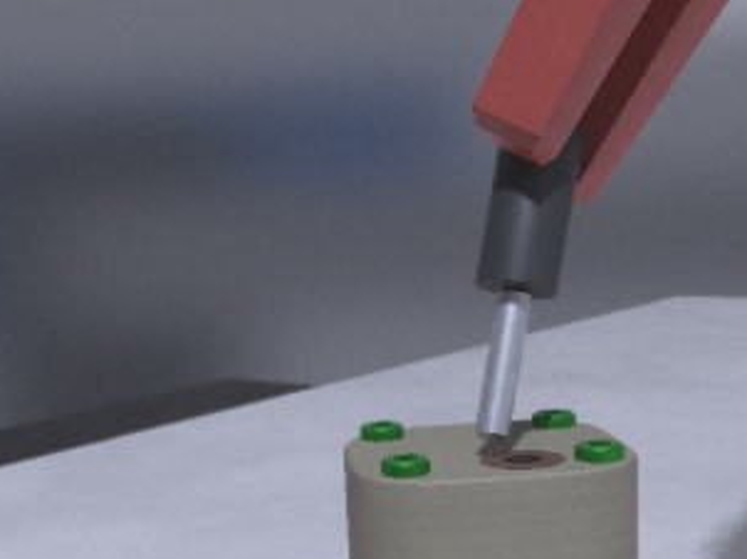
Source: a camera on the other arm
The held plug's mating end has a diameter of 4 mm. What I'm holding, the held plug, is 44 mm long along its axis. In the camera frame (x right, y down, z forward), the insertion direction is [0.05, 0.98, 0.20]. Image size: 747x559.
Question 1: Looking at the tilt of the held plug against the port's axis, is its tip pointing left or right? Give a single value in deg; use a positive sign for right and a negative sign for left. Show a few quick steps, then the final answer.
Tip at x=490, y=439
30 mm back along its center line: x=532, y=191
If it were straight, that would be at x=483, y=178
The difference has a component of 49.5 px right
At about 8.73 px/mm, that's 49.5 / 8.73 = 5.7 mm
Its rear end leans asin(5.7 / 30) = 11° that way, so its tip points left
So: -11
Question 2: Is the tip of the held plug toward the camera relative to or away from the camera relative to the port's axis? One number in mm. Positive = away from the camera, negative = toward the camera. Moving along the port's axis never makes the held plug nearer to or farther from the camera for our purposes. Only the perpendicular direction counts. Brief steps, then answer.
Tip at x=490, y=439, port at x=522, y=459
Gap along the axis ≈ 2.2 mm
Pushed straight in, it lands at x=491, y=457
Its miss has a component of 2.5 px away from the camera
Scale that way ≈ 1.94 px/mm
Offset = 2.5 / 1.94 = 1.3 mm
So: 1.3
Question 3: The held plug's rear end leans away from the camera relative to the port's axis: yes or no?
Yes
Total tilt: 21°
